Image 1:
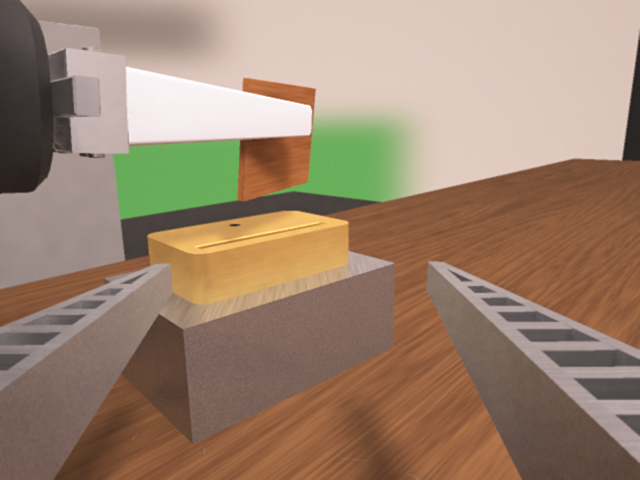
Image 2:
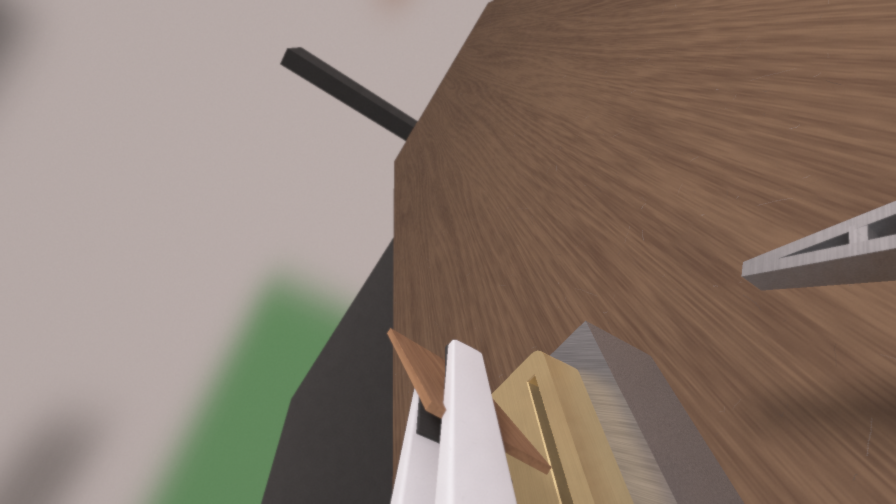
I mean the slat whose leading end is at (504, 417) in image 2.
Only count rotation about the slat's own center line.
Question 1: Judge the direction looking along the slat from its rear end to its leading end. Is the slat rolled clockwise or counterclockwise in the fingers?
counterclockwise
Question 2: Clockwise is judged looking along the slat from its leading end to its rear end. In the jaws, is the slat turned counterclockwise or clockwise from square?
clockwise
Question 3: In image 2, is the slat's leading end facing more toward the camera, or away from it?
away
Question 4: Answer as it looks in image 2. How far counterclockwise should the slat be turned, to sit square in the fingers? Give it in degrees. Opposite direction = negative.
-27
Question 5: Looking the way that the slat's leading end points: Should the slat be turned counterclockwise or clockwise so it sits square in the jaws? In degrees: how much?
clockwise, 27°
